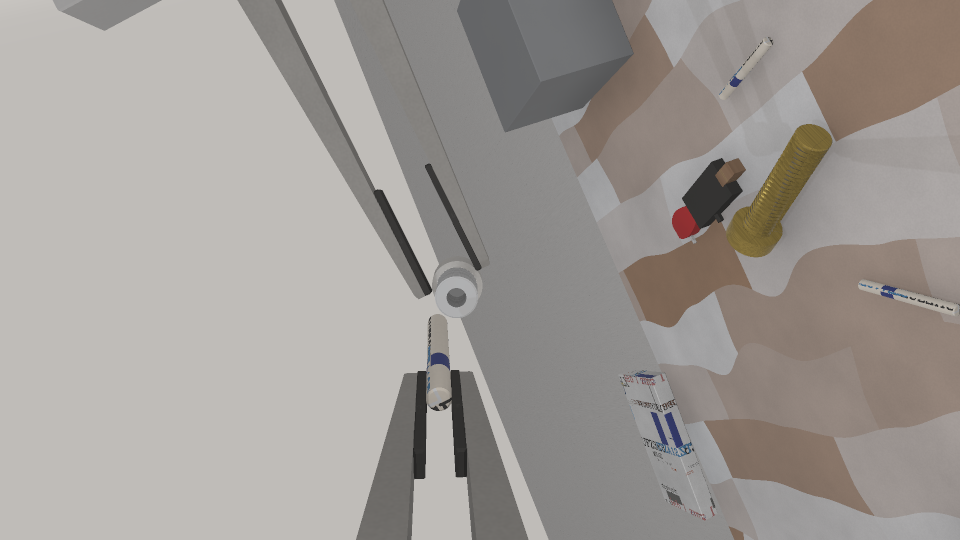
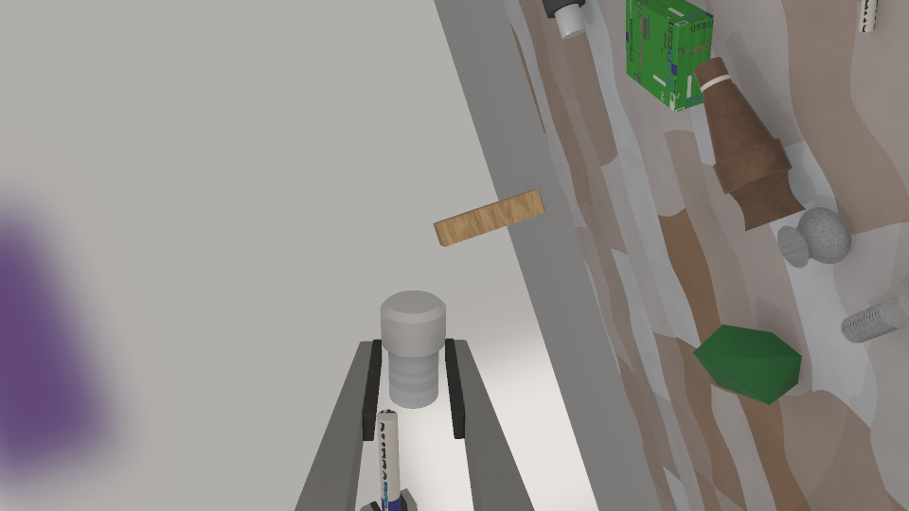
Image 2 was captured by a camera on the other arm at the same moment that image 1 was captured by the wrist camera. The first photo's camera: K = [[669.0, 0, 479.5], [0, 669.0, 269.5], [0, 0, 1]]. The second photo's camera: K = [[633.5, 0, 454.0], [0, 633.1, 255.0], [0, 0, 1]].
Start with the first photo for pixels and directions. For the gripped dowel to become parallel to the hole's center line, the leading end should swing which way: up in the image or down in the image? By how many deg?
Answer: Down, 4.1 degrees

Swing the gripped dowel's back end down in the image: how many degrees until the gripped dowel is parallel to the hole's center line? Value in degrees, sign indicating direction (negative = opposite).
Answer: -4.1

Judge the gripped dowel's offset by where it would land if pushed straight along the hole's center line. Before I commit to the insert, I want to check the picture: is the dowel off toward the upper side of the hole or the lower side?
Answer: It's off toward the lower side in the picture.

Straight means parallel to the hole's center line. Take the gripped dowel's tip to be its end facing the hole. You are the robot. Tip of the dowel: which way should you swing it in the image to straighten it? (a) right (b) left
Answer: a

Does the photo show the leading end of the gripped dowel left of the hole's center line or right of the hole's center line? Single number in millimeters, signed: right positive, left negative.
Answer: -4.7

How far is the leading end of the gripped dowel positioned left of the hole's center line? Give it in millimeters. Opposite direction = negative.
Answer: 4.7
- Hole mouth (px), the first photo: [456, 297]
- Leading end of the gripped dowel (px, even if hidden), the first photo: [437, 322]
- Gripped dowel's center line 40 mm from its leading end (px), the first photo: [438, 391]
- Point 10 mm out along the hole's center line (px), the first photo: [455, 307]
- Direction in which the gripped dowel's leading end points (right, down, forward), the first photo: [-0.07, -0.26, 0.96]
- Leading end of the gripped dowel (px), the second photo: [387, 415]
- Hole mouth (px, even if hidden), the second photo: [413, 395]
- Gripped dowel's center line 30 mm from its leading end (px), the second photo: [391, 505]
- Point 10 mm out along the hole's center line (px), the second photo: [414, 430]
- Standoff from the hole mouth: 7.0 mm
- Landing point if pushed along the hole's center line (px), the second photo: [386, 390]
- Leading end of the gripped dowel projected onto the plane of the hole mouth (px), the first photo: [438, 315]

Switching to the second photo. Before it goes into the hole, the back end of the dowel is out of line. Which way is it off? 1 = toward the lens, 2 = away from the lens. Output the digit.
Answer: 2
